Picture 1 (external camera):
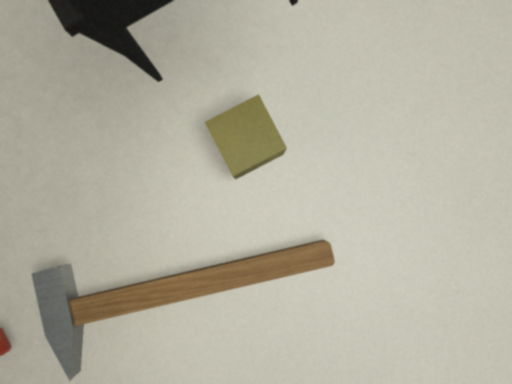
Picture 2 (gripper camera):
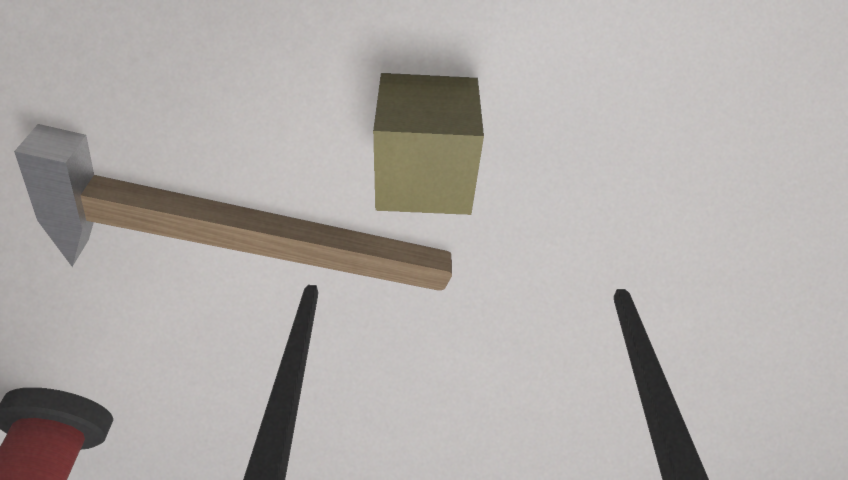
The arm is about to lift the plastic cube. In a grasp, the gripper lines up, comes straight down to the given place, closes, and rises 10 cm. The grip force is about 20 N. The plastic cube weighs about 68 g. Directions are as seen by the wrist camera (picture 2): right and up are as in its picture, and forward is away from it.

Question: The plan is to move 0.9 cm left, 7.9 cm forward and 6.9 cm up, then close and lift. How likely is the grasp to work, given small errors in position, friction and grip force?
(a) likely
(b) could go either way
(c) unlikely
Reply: b
